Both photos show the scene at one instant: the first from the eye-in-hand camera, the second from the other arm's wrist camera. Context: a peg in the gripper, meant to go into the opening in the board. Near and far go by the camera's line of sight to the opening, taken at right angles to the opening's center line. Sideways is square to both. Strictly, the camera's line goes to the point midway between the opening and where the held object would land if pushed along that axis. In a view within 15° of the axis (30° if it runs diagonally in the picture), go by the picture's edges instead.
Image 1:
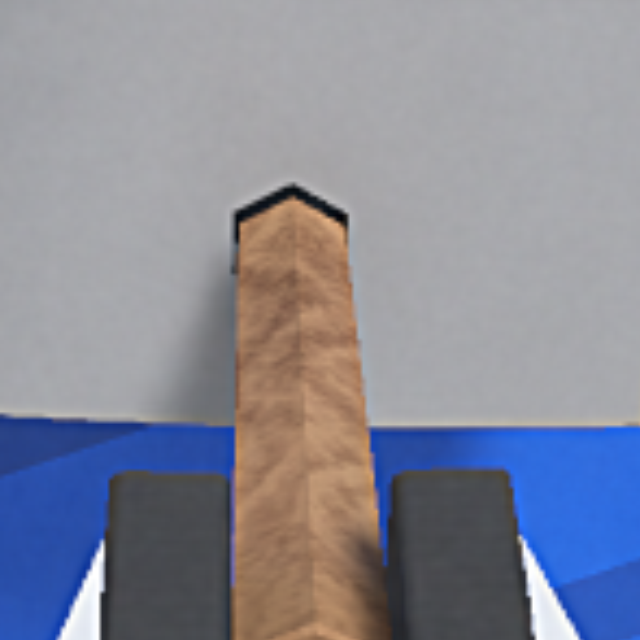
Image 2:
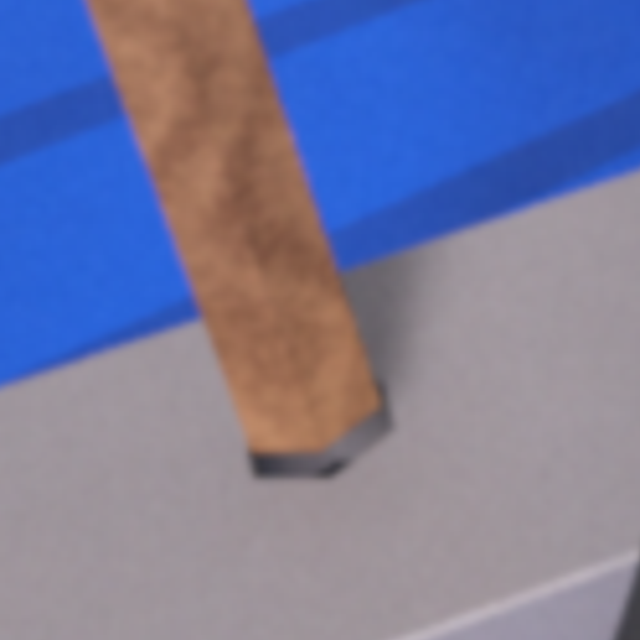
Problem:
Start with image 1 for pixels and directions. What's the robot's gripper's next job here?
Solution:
It's lined up and straight, so push it straight in.
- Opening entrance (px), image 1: (290, 243)
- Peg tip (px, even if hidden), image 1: (290, 251)
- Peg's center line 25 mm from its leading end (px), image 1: (297, 388)
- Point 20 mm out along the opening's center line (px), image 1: (295, 348)
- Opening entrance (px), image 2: (319, 429)
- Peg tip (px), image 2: (312, 411)
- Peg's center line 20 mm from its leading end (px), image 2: (226, 164)
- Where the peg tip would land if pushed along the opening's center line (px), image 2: (319, 430)
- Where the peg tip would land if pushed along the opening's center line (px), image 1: (290, 243)

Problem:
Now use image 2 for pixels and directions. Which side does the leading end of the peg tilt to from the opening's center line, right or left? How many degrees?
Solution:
0°
